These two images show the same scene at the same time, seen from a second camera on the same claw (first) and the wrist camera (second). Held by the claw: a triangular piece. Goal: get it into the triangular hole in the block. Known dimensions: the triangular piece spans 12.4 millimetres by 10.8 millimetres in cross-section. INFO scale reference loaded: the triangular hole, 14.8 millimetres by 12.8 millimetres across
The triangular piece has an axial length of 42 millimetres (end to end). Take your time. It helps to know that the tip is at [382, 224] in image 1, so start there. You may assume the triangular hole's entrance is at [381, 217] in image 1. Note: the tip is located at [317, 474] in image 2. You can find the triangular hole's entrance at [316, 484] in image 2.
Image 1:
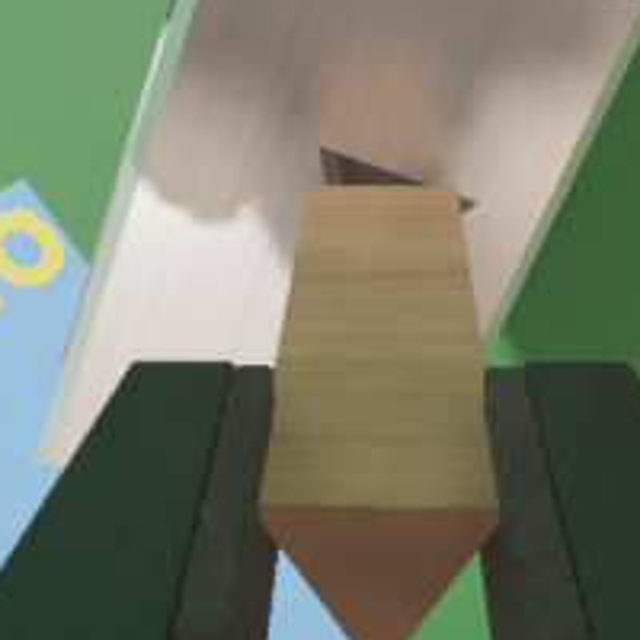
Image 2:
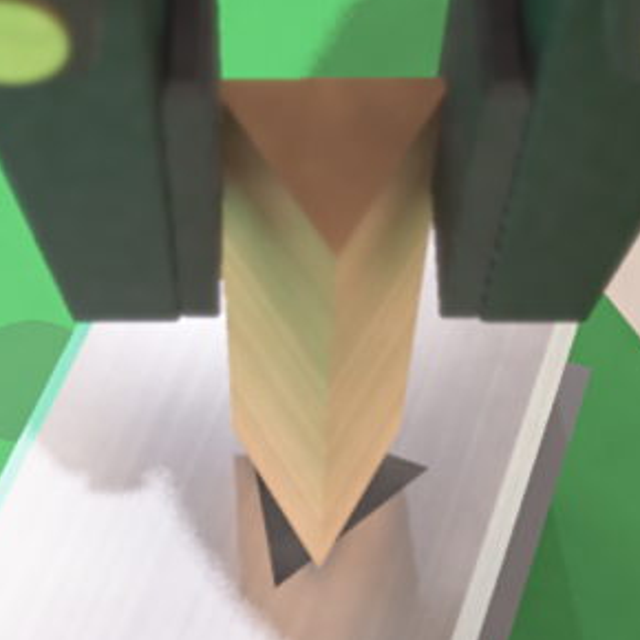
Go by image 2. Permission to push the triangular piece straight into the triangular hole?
Not yet. Twist the triangular piece 21° clockwise, as seen from its tail end. Then push it straight in.

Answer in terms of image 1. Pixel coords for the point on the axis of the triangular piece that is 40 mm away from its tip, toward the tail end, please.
[378, 538]

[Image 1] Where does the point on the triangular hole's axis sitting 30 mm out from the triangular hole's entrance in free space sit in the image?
[383, 411]

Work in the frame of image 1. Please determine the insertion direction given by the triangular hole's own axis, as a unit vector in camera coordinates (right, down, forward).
[0.04, -0.37, 0.93]

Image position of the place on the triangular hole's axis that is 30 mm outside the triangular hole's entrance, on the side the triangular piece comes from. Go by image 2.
[330, 280]

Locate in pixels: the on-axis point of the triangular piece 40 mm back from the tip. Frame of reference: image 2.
[331, 159]

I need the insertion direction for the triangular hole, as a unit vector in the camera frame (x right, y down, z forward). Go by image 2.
[0.00, 0.51, 0.86]

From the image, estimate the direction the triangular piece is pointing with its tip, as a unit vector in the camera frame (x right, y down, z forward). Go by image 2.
[0.01, 0.51, 0.86]

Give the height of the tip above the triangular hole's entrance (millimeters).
1.7 mm

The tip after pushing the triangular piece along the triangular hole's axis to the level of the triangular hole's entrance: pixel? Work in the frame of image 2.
[316, 483]

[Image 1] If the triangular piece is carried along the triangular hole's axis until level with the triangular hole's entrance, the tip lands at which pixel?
[381, 216]

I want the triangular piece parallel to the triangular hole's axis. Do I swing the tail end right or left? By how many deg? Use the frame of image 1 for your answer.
right, 1°

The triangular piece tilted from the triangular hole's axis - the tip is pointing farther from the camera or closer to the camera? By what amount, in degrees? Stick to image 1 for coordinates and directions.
0°
